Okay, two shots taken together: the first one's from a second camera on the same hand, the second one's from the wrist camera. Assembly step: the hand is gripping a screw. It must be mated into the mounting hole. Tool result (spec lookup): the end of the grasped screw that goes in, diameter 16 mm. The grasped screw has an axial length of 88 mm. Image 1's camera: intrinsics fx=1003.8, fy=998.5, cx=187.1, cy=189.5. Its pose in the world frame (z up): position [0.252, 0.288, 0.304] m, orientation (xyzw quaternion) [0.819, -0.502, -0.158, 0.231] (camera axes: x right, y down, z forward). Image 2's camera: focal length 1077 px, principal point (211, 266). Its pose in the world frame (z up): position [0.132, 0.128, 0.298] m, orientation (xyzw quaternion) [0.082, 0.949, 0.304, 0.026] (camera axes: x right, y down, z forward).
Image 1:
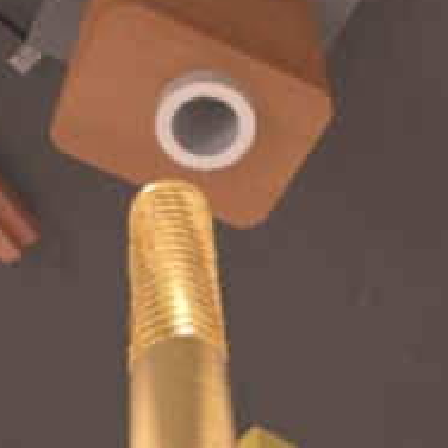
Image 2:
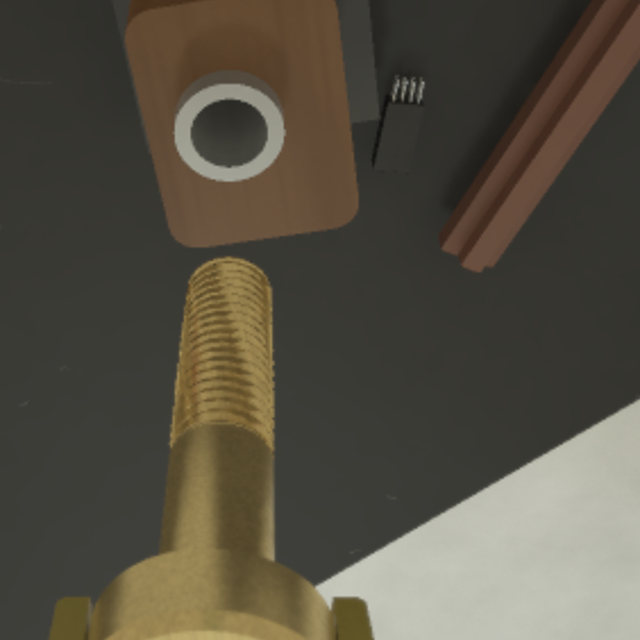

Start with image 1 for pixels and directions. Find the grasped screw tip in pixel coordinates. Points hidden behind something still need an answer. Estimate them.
(170, 211)
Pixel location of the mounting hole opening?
(205, 126)
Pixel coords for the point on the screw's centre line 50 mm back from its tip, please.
(179, 388)
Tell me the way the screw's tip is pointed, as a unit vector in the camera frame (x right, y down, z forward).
[-0.04, -0.54, 0.84]
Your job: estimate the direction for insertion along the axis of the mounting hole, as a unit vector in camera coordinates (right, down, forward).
[0.03, -0.54, 0.84]
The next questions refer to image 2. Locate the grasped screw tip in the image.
(229, 290)
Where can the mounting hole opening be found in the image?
(229, 133)
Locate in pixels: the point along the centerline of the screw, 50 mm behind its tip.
(220, 479)
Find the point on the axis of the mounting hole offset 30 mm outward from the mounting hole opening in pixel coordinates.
(231, 209)
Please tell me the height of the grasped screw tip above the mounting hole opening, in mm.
44.9 mm
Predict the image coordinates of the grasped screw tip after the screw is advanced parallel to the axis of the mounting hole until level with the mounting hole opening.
(226, 168)
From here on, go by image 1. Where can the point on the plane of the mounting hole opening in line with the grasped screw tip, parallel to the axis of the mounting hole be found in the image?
(178, 106)
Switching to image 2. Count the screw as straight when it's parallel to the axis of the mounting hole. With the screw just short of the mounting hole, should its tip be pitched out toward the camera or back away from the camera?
Out toward the camera
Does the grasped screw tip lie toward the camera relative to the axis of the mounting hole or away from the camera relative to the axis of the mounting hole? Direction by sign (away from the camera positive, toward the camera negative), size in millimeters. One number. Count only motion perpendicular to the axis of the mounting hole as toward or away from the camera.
8.4
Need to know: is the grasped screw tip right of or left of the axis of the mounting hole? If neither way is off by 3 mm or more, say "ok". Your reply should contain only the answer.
ok
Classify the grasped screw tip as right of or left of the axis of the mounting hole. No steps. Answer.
Left
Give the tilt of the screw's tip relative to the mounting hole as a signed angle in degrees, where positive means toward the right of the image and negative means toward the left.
+2°
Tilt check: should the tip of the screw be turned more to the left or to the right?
left
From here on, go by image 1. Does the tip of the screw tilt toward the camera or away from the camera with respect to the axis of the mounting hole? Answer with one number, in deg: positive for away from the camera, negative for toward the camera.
0
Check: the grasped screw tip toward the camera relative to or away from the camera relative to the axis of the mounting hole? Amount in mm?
Toward, 5.2 mm
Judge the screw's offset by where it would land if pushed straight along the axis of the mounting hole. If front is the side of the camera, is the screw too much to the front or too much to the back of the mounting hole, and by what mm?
Too much to the front, 5.2 mm.
